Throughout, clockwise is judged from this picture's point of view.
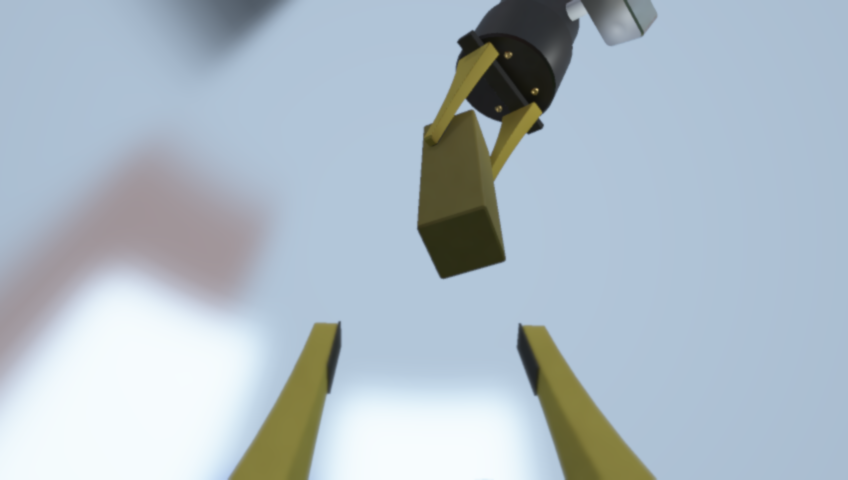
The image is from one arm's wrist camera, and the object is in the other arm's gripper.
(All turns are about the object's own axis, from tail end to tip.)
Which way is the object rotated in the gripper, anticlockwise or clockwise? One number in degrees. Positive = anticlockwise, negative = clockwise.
-18.5
